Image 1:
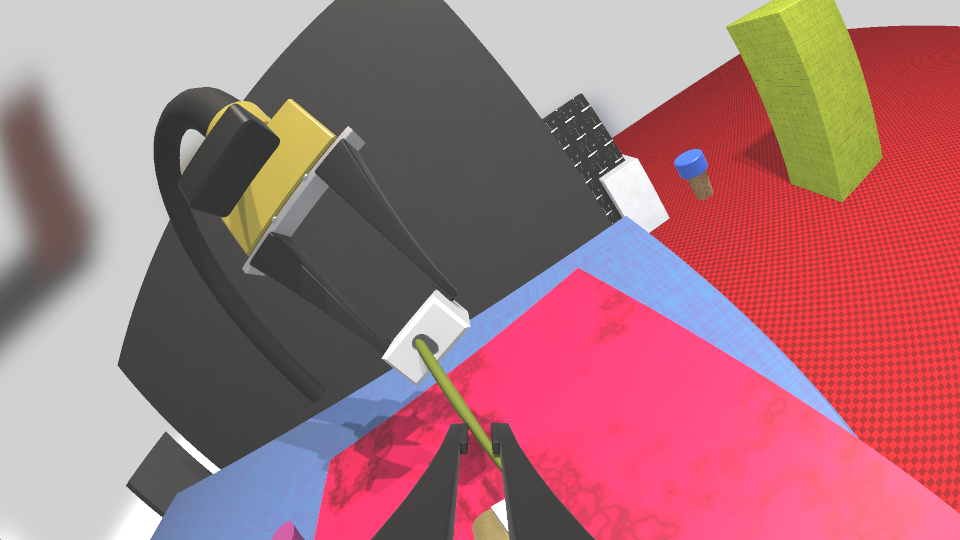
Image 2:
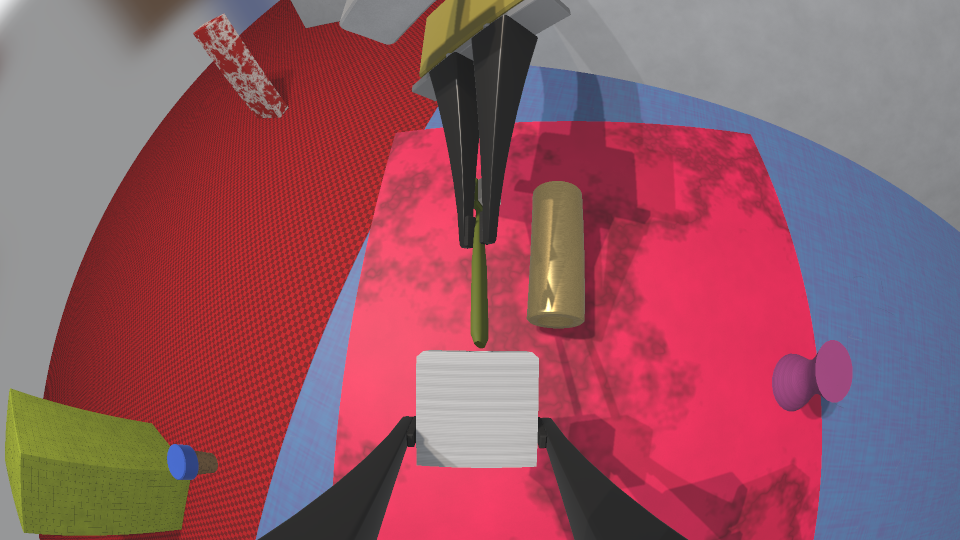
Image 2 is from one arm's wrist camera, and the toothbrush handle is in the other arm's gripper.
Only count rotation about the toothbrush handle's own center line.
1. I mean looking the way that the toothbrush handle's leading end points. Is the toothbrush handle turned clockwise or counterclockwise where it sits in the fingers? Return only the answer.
counterclockwise

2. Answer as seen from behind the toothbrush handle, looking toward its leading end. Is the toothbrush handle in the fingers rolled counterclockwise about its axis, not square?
yes

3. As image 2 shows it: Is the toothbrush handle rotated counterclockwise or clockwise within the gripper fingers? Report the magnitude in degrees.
clockwise, 9°

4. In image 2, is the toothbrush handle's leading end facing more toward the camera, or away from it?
toward

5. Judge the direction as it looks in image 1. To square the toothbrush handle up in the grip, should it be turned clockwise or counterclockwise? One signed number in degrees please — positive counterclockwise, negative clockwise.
-9
